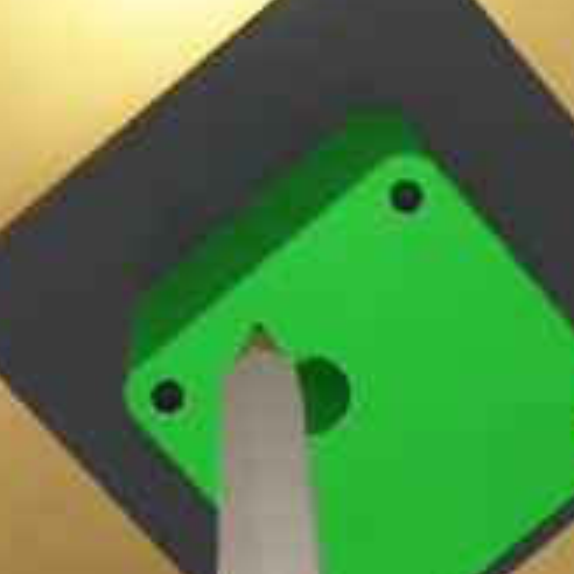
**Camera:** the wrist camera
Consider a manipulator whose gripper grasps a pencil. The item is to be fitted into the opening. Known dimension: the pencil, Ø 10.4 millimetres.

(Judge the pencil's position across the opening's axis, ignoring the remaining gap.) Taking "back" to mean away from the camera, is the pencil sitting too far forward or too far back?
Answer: too far forward
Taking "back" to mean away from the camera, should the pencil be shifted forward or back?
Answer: back
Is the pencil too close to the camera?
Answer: Yes.
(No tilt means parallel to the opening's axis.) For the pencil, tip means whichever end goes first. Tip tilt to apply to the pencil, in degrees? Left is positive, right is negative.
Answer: +1.9°
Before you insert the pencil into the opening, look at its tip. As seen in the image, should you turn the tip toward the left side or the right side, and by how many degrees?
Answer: The left side, 1.9 degrees
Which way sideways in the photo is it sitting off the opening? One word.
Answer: left
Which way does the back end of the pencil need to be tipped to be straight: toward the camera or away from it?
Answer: The back end needs to be tipped toward the camera.
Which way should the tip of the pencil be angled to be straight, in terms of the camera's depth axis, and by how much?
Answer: Away from the camera, 2.3°
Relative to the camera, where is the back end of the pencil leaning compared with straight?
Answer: Away from the camera
